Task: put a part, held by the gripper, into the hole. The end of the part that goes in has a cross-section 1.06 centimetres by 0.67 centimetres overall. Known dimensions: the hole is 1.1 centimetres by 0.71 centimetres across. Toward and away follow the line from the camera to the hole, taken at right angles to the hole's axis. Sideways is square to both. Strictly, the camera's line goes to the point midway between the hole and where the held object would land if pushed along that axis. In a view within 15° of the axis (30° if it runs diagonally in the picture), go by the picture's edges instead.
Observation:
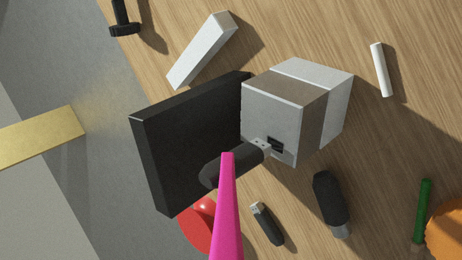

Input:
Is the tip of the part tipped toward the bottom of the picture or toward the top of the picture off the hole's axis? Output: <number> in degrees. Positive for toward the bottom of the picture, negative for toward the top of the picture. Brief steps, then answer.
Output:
Tip at [264, 145]
30 mm back along its center line: [225, 169]
If it were straight, that would be at [227, 171]
The difference has a component of 2.6 px toward the top of the picture
At about 1.98 px/mm, that's 2.6 / 1.98 = 1.3 mm
Its back end leans asin(1.3 / 30) = 2° that way, so its tip points toward the bottom of the picture
So: 2

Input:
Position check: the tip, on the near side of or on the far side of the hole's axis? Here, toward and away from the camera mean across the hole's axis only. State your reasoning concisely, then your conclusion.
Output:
Tip at [264, 145], hole at [275, 145]
Gap along the axis ≈ 4.2 mm
Pushed straight in, it lands at [268, 142]
Its miss has a component of 3.9 px to the far side
Scale that way ≈ 1.2 px/mm
Offset = 3.9 / 1.2 = 3.2 mm
So: far side

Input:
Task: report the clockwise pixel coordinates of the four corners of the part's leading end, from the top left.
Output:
[257, 137], [271, 144], [270, 154], [256, 146]

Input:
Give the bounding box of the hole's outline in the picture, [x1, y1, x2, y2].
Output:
[267, 136, 283, 154]

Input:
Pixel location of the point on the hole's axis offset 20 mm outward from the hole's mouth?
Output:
[252, 161]

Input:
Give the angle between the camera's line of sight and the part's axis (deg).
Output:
50

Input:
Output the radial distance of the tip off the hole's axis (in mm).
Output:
4.5

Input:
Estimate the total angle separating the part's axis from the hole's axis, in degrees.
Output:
3
